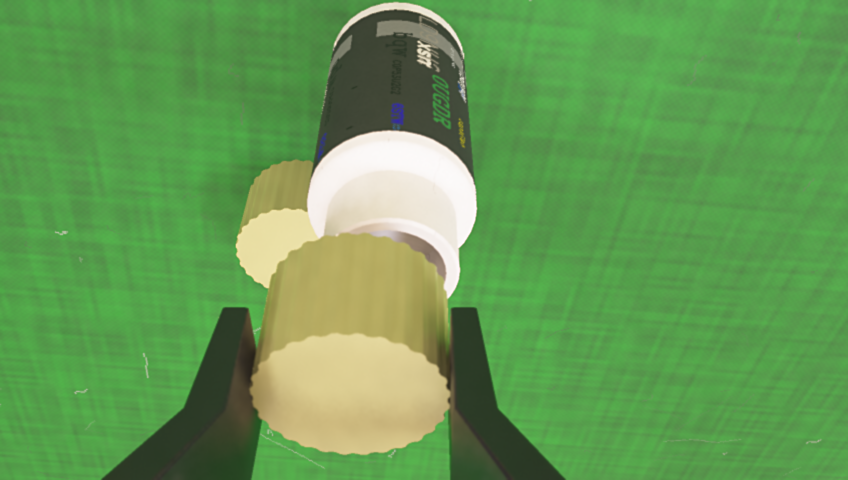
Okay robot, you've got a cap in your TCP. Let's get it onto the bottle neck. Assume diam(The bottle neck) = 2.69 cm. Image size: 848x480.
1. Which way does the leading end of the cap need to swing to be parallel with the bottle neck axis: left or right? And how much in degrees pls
0 deg
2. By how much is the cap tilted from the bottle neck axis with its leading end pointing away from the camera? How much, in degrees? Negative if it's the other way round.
-2
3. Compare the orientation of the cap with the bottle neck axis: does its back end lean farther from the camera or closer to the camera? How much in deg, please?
Farther, 2 deg
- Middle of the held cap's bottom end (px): (358, 298)
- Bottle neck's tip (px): (389, 273)
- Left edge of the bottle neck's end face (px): (322, 270)
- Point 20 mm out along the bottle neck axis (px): (386, 353)
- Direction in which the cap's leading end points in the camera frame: [0.00, -0.68, 0.73]
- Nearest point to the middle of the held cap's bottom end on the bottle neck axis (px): (388, 298)
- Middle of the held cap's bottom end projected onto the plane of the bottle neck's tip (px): (360, 273)
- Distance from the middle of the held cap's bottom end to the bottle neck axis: 5.6 mm
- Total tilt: 2 deg
